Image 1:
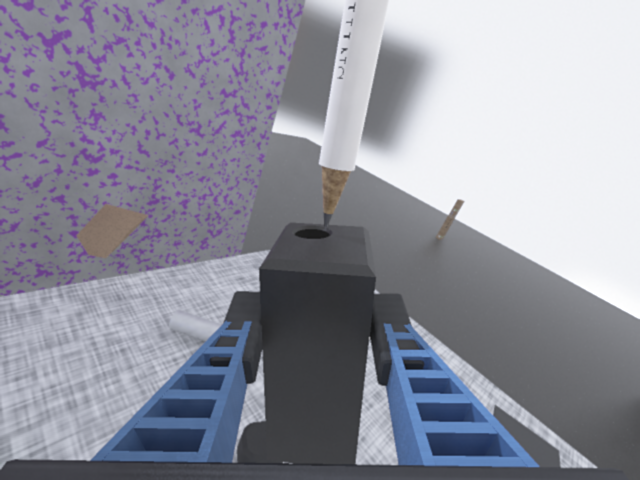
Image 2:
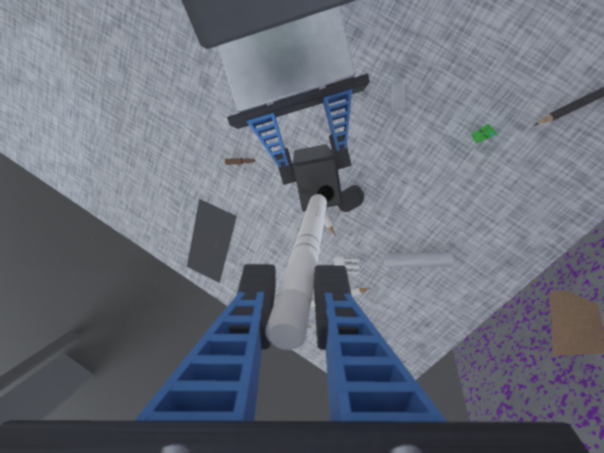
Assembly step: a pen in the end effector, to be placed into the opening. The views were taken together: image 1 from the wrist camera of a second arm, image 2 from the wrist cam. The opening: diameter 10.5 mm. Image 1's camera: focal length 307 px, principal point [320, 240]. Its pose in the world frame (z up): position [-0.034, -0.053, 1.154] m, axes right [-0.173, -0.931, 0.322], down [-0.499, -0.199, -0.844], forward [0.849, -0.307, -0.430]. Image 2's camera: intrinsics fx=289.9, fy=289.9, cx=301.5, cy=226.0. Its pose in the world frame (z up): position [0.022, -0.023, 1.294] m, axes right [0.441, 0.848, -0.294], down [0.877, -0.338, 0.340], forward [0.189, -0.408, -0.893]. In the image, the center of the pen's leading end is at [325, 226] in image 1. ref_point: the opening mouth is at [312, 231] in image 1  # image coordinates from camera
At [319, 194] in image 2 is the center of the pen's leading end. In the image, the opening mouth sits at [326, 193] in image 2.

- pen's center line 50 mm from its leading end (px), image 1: [362, 26]
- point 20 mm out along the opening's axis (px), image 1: [314, 164]
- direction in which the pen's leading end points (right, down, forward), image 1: [-0.16, 0.91, 0.39]
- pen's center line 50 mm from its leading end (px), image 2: [313, 222]
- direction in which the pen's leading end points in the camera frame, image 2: [0.12, -0.37, 0.92]
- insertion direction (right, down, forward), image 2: [-0.01, -0.37, 0.93]
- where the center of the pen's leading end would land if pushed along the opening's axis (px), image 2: [319, 193]
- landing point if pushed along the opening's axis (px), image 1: [325, 233]
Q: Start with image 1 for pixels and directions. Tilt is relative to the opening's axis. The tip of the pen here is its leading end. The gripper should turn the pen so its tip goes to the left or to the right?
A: So the tip goes to the right.
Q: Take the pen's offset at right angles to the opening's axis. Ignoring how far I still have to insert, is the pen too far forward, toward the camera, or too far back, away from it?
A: It's too far forward.
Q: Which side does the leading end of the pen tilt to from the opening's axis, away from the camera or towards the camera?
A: away
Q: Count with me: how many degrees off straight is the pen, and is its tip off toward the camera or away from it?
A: 2 degrees, away from the camera.
